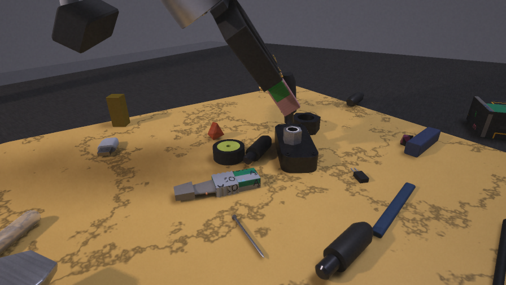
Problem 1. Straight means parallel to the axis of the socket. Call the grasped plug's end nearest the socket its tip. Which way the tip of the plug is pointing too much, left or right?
It points too much to the right.
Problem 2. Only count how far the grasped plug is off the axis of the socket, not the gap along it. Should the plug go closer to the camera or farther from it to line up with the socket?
Closer
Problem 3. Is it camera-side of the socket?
No.
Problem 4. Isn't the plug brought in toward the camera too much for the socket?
No
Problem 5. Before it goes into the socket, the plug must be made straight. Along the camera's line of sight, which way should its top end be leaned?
Away from the camera
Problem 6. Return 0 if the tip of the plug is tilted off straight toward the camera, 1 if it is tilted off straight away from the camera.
1
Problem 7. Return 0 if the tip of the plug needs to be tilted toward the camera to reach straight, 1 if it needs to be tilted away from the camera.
0
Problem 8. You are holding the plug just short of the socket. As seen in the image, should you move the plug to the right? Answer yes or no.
Yes
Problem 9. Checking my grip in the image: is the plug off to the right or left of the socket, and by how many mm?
Left, 3.8 mm
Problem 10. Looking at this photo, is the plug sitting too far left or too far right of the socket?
It's sitting too far left.
